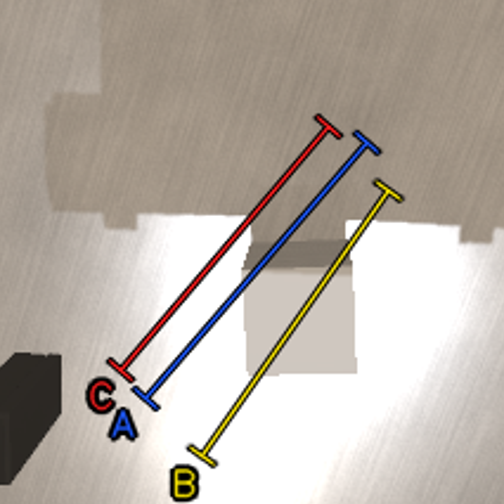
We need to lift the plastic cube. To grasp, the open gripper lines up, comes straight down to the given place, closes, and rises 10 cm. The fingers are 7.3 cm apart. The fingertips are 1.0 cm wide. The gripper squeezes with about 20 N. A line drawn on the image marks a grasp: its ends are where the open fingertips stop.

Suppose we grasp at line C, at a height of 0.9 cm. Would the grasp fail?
Yes
